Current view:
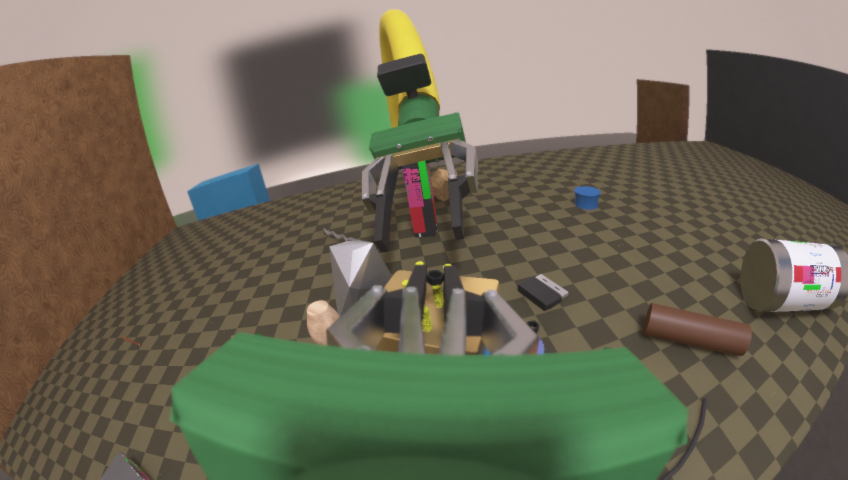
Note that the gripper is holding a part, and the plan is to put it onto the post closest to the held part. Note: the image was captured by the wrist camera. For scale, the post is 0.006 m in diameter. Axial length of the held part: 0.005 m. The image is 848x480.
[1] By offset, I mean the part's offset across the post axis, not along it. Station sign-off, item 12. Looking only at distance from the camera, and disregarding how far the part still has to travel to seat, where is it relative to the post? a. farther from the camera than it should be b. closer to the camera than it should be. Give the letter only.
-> b

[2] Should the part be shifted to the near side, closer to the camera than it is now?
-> No

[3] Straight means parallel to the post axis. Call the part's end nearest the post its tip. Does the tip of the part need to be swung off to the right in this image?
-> Yes.
